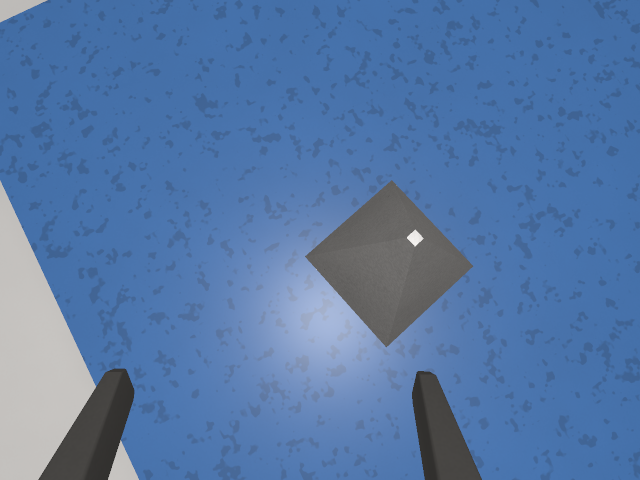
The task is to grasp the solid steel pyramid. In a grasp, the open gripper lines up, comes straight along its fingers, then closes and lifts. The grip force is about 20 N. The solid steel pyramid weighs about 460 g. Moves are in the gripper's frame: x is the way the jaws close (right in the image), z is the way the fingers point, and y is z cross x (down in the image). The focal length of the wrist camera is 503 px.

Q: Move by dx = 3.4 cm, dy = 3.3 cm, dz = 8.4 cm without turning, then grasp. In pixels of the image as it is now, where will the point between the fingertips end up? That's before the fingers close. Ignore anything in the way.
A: (373, 253)

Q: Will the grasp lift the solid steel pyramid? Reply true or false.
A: false

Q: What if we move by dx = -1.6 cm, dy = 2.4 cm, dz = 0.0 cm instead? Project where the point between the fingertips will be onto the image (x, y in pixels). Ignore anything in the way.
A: (219, 431)

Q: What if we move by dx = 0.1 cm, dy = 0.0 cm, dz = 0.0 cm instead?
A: (278, 381)

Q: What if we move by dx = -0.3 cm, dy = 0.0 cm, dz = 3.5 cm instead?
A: (272, 280)
